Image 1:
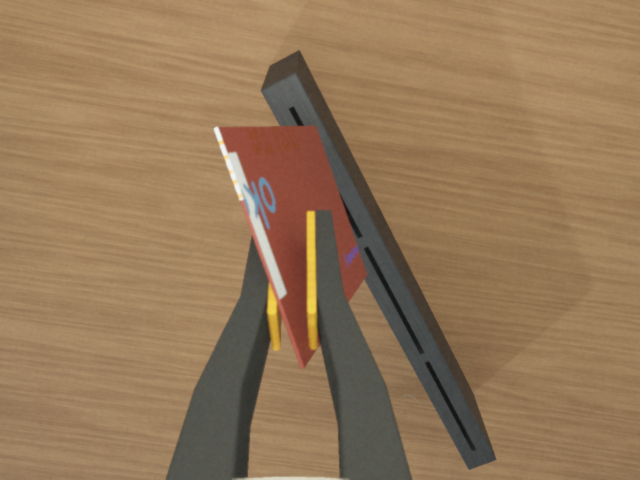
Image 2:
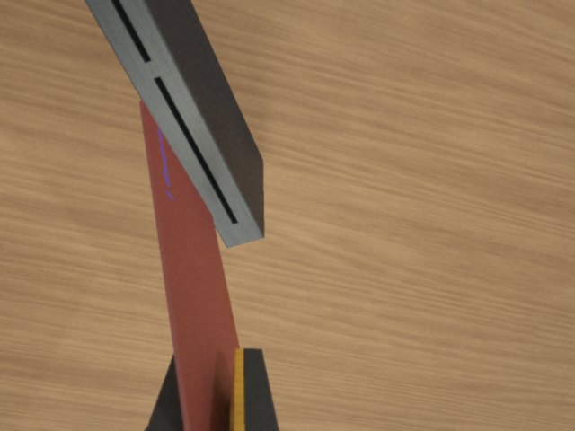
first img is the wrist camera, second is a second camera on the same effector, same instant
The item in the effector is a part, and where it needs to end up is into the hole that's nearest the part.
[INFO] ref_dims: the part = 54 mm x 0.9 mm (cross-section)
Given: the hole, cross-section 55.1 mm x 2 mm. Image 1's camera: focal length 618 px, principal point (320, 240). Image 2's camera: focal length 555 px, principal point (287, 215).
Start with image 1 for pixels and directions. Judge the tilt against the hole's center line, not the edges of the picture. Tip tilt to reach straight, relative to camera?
16° toward the camera.
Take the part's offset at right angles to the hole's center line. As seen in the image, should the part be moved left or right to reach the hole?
Left
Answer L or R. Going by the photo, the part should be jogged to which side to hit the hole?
L
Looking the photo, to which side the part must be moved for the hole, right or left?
Left
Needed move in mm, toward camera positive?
5 mm
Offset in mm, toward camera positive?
-5 mm
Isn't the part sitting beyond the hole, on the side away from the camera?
Yes
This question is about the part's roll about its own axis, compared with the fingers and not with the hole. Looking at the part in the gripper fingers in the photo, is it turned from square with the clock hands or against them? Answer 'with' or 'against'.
against
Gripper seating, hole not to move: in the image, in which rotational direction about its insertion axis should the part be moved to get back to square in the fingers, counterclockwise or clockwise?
Clockwise
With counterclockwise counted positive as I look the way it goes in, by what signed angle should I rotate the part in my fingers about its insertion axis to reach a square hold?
-19°
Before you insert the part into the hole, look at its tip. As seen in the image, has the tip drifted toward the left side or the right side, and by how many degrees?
The right side, 12 degrees
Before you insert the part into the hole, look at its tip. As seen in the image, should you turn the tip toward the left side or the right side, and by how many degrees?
The left side, 12 degrees
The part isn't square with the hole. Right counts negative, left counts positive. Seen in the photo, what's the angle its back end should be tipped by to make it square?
-12°
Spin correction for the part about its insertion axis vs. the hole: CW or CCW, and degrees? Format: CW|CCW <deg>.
CCW 5
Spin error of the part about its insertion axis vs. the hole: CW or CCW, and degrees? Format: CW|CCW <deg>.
CW 5
